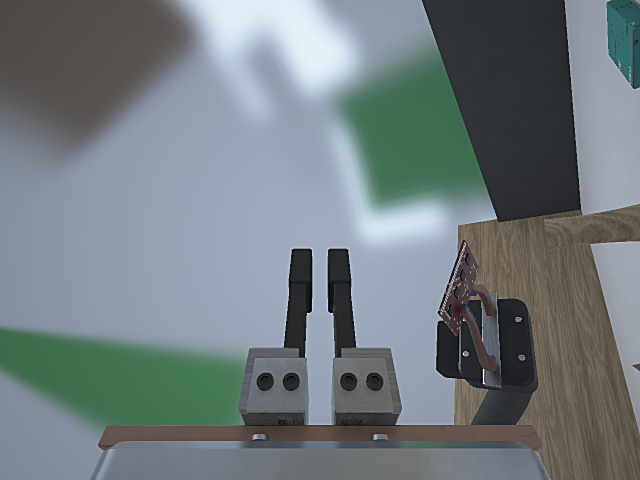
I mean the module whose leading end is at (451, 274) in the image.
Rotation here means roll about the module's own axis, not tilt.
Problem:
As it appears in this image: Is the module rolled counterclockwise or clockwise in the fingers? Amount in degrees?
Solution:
clockwise, 15°
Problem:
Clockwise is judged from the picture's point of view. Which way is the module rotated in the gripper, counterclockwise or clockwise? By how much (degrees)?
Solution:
clockwise, 15°
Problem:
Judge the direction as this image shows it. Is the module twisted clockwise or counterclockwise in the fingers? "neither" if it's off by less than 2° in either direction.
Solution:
clockwise
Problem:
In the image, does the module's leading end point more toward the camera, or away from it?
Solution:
toward
